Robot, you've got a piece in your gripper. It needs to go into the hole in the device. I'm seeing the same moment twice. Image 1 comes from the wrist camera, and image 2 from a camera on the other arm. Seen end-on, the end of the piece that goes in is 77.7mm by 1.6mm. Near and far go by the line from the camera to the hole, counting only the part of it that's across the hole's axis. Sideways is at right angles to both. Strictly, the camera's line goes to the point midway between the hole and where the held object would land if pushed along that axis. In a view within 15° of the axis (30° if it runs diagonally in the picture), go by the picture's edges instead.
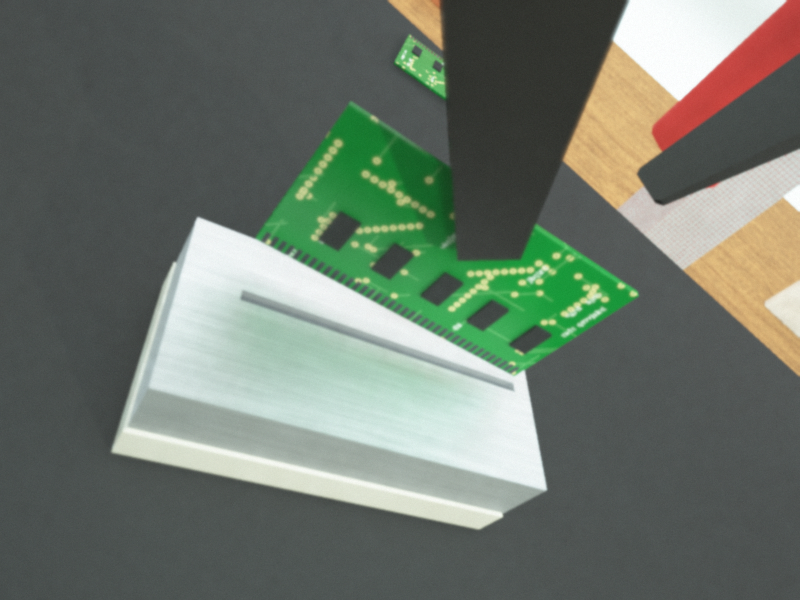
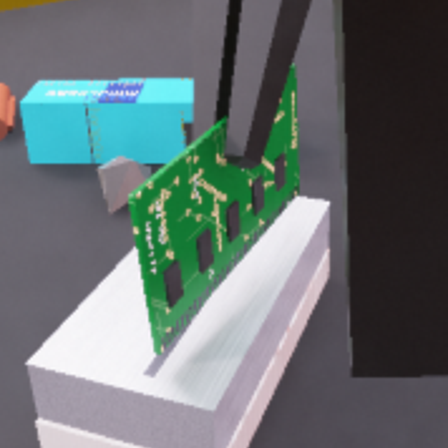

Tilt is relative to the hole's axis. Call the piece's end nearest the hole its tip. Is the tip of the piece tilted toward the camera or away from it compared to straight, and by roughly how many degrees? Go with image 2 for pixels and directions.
Away from the camera, 2.0°
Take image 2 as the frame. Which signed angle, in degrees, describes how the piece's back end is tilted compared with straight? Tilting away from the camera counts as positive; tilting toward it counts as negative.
-2.0°
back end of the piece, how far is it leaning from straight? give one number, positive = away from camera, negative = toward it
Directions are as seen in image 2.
-2.0°
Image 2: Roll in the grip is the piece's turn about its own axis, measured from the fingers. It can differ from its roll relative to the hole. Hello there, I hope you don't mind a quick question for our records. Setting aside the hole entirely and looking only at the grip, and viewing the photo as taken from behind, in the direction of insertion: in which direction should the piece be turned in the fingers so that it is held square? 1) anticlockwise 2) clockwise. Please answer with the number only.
1
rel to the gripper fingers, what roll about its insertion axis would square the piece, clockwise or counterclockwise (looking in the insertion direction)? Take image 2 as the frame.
counterclockwise
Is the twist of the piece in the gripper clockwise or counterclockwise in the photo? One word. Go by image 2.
clockwise
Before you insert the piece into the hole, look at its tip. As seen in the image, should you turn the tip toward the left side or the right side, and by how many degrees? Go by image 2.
The left side, 2.7 degrees
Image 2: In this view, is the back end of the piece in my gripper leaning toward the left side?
Yes
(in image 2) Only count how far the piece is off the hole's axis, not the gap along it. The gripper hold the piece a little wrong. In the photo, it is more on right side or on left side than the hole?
Right side
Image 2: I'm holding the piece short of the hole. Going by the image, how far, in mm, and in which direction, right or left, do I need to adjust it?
6.2 mm, left
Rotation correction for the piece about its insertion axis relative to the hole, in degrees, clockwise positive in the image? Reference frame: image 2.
-7.2
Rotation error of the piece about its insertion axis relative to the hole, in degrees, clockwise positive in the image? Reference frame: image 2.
+7.2
